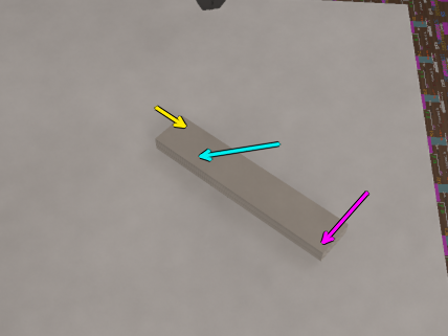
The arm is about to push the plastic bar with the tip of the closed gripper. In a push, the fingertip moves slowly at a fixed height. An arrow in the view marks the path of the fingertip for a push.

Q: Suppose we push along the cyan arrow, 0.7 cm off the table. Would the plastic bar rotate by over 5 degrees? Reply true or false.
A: true
